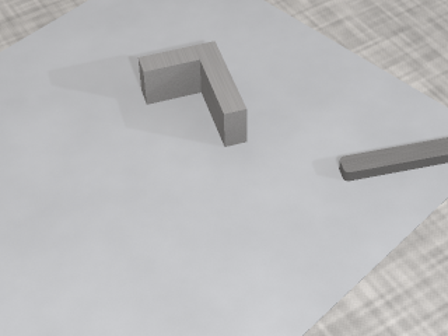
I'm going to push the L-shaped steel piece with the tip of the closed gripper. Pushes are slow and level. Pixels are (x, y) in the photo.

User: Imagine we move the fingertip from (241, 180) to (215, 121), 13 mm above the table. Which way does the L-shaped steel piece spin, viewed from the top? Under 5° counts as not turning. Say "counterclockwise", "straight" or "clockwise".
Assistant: straight
